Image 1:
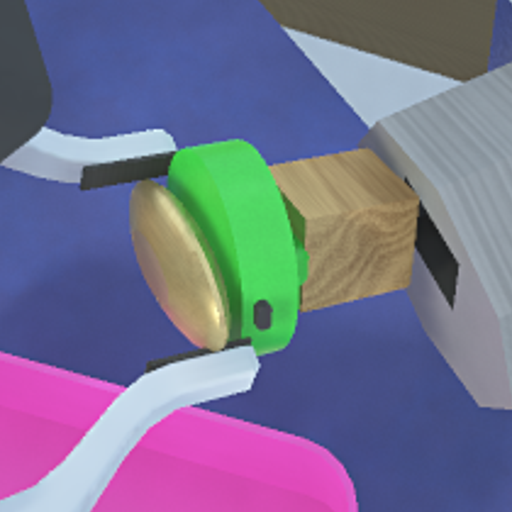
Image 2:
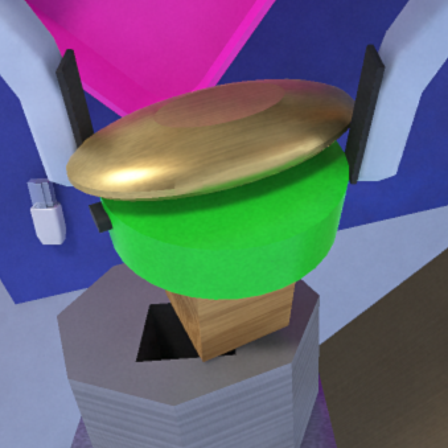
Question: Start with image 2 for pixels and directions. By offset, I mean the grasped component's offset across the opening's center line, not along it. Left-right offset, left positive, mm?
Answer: -11 mm
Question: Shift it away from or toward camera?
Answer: Away
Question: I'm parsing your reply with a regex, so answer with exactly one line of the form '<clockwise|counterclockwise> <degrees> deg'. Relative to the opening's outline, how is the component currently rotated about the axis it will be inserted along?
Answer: counterclockwise 26 deg
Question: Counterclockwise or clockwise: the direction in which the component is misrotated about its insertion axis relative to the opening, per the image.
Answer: counterclockwise
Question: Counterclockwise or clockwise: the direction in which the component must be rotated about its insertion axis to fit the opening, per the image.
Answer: clockwise
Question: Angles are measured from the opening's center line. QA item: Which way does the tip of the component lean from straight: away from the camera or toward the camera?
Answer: The tip leans 17° away from the camera.
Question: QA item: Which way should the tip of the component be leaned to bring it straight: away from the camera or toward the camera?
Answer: The tip should be leaned 17° toward the camera.
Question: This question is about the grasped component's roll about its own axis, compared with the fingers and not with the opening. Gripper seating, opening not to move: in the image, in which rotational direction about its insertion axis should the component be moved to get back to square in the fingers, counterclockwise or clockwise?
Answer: Clockwise
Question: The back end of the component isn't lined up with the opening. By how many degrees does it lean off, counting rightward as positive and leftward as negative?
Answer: +3°
